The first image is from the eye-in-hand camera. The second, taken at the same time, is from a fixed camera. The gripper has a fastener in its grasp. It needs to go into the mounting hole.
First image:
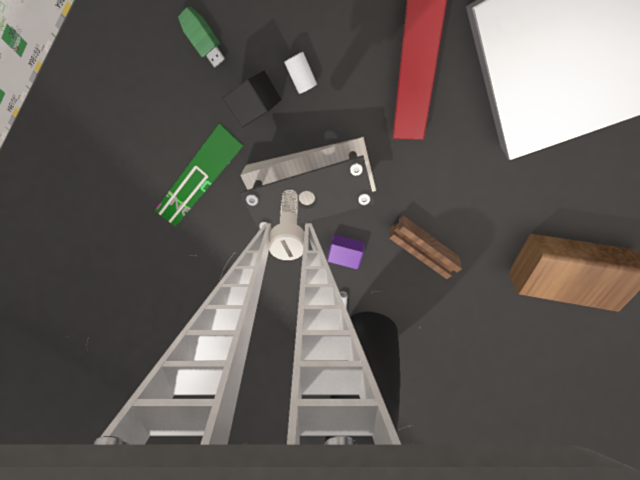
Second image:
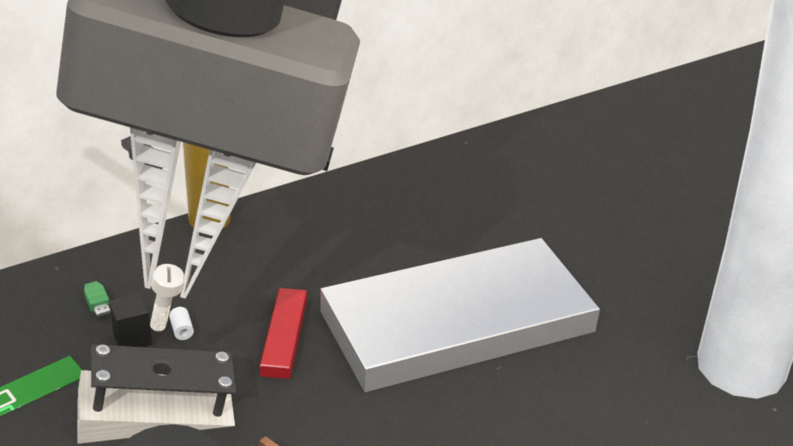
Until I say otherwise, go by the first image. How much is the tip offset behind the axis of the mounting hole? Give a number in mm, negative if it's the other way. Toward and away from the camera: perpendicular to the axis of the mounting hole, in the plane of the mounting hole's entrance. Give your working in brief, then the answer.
The first image: tip at [289, 195], mounting hole at [306, 199]
The second image: tip at [157, 325], mounting hole at [162, 367]
Let g be the gap along the axis, d the offset away from the first image's camera, and s the offset to the right in the first image
s ≈ -9.1 mm
In the first image it looks -0.9 mm out along the axis: 0.45 g + 0.89 d + 0.05 s = -0.9
In the second image it looks 20.4 mm out along the axis: 0.74 g - 0.65 d - 0.18 s = 20.4
Solving: g = 17.3 mm, d = -9.2 mm
=> -9.2
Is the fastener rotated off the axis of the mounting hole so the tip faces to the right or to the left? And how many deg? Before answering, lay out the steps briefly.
Tip at [289, 195]
30 mm back along its center line: [287, 235]
If it were straight, that would be at [284, 227]
The difference has a component of 4.0 px to the right
At about 2.33 px/mm, that's 4.0 / 2.33 = 1.7 mm
Its rear end leans asin(1.7 / 30) = 3° that way, so its tip points to the left
=> 3° left
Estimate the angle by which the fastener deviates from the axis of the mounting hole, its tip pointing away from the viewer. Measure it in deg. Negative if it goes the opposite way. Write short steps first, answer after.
Tip at [289, 195]
30 mm back along its center line: [287, 235]
If it were straight, that would be at [284, 227]
The difference has a component of 8.3 px away from the viewer
At about 1.94 px/mm, that's 8.3 / 1.94 = 4.3 mm
Its rear end leans asin(4.3 / 30) = 8° that way, so its tip points toward the viewer
=> -8
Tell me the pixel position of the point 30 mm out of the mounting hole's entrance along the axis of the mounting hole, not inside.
[304, 226]
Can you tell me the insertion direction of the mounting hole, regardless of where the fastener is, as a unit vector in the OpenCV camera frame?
[0.00, -0.56, 0.83]
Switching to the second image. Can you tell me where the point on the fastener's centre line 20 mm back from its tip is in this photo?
[163, 299]
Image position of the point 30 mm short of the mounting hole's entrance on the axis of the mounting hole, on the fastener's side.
[171, 323]
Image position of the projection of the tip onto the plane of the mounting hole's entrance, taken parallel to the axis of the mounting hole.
[152, 350]
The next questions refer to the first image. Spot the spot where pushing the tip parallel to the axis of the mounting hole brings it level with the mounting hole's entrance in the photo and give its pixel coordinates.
[292, 181]
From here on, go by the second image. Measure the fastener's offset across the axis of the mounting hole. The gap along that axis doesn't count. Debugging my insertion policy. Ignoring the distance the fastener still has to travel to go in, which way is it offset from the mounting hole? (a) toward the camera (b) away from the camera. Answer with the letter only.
b
